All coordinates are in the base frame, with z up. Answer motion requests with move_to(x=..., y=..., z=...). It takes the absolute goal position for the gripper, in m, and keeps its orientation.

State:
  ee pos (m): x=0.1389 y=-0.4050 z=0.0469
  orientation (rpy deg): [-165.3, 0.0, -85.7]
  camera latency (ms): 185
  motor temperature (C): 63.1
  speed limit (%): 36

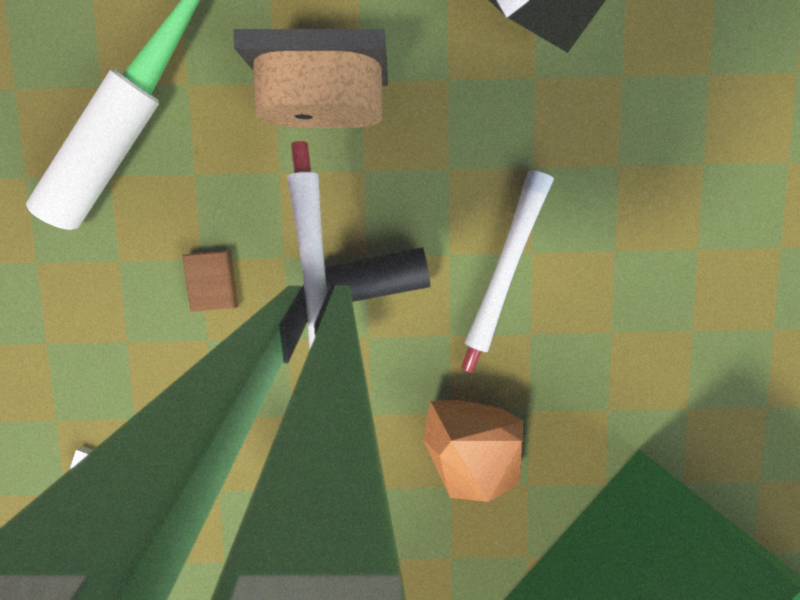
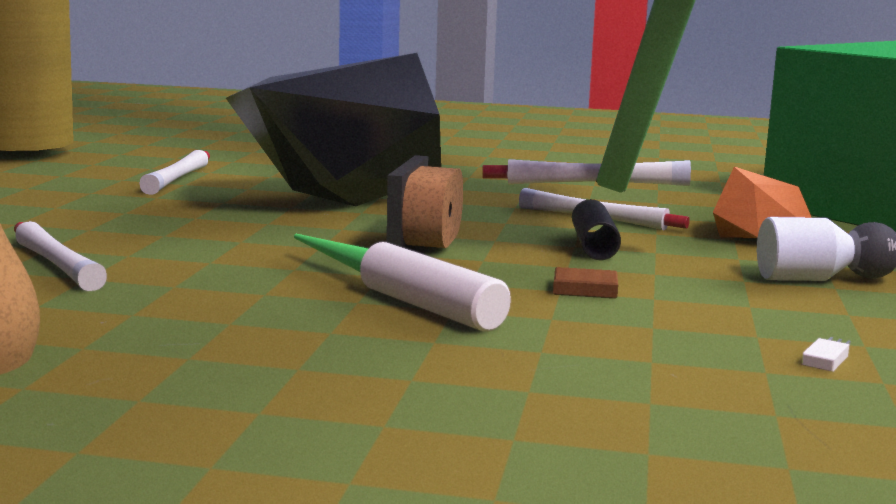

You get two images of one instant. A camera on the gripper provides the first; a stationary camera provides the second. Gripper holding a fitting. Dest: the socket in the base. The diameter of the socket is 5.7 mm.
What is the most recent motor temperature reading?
63.1 C
